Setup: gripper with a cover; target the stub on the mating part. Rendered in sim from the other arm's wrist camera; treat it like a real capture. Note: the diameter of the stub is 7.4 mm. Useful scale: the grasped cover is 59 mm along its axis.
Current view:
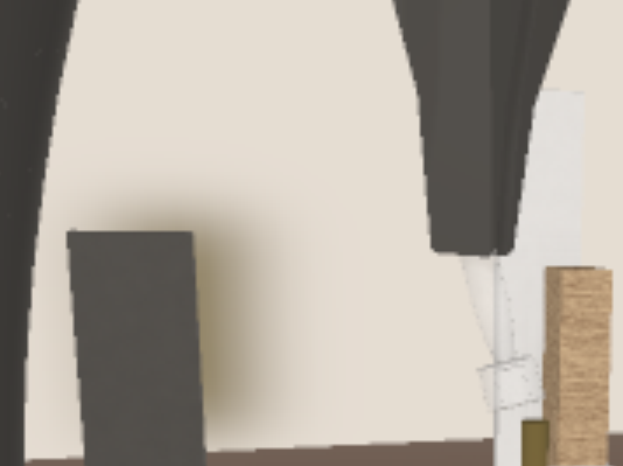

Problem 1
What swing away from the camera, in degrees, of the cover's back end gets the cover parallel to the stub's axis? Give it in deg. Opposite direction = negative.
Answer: -13
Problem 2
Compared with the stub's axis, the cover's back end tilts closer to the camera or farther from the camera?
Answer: Farther
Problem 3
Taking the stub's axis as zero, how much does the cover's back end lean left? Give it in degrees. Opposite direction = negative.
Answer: +15
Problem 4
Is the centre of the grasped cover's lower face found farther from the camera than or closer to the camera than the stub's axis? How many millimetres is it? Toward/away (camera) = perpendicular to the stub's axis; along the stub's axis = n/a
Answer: Can't tell exactly from this view: probably between 3.0 mm closer and 17.0 mm farther. A closer look or another angle would help.
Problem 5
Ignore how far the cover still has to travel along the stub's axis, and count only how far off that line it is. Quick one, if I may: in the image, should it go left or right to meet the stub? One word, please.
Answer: right
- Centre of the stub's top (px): [535, 421]
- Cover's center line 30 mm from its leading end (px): [489, 296]
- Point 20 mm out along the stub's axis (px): [536, 346]
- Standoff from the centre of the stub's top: 3.8 mm
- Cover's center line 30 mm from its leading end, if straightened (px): [518, 292]
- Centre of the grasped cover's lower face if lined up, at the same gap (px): [535, 406]
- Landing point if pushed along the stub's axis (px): [516, 419]
